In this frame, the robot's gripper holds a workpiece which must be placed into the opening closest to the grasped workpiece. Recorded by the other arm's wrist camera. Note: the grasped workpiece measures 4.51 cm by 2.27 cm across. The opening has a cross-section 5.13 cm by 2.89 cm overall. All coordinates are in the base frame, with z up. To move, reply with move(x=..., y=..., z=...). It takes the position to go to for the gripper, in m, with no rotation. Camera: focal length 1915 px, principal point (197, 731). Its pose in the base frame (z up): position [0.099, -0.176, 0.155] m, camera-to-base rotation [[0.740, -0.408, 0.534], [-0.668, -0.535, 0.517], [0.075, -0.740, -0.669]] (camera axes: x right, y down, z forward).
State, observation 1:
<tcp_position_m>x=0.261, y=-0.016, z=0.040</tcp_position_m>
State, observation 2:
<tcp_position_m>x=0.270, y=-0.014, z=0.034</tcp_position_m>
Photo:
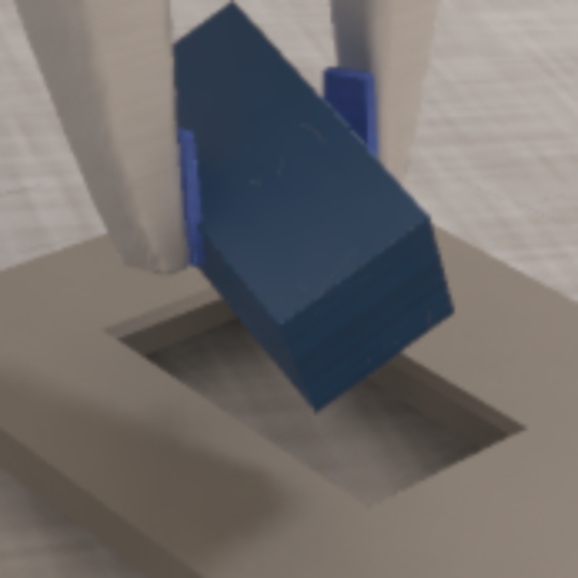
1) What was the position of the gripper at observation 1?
x=0.261, y=-0.016, z=0.040

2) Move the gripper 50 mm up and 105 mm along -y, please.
move(x=0.270, y=-0.119, z=0.084)

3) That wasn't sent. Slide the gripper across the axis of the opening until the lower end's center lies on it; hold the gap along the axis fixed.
move(x=0.270, y=-0.020, z=0.034)
